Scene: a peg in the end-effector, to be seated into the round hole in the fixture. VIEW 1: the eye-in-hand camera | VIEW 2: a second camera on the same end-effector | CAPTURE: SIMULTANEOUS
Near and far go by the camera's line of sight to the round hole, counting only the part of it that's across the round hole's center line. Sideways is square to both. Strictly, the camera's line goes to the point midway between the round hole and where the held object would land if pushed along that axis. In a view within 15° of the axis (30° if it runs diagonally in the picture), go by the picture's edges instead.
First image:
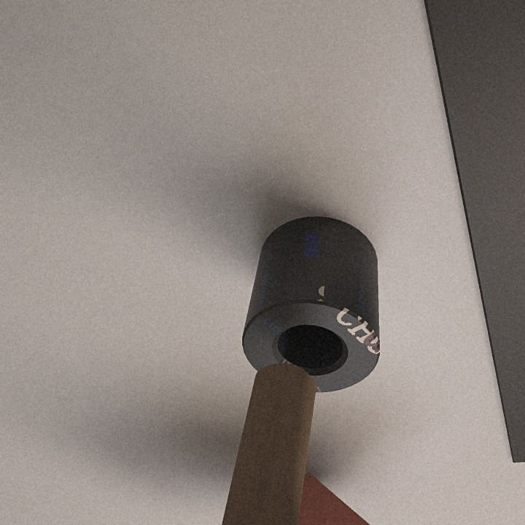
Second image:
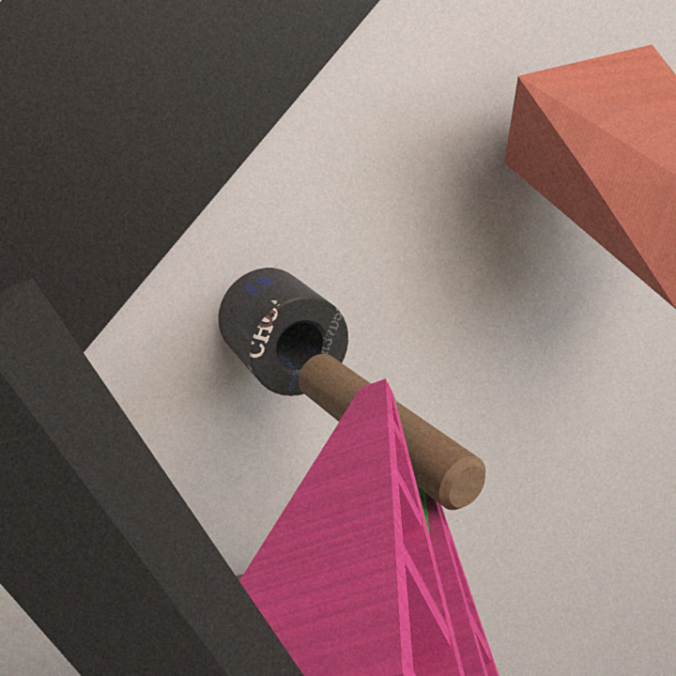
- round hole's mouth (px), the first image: (309, 351)
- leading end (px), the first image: (286, 377)
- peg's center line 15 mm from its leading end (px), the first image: (269, 471)
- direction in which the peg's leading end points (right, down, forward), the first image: [0.18, -0.70, 0.69]
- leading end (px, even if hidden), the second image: (316, 373)
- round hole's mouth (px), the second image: (301, 348)
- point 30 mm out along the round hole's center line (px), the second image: (370, 410)
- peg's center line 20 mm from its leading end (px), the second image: (371, 415)
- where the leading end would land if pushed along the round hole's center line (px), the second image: (303, 361)
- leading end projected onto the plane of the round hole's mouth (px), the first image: (290, 345)
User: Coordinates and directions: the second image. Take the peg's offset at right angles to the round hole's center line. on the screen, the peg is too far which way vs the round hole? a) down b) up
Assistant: a
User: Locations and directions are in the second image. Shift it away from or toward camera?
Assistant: Toward
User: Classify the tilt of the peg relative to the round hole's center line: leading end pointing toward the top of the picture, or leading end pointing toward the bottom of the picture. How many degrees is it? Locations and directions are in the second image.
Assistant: 4 degrees down
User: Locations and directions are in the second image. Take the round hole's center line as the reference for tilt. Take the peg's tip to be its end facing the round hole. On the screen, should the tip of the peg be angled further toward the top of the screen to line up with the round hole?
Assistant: Yes
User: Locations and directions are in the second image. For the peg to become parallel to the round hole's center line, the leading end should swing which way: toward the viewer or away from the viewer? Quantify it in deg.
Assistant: 4 degrees away
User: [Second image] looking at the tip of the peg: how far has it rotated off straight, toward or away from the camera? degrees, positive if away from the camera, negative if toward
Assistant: -4°
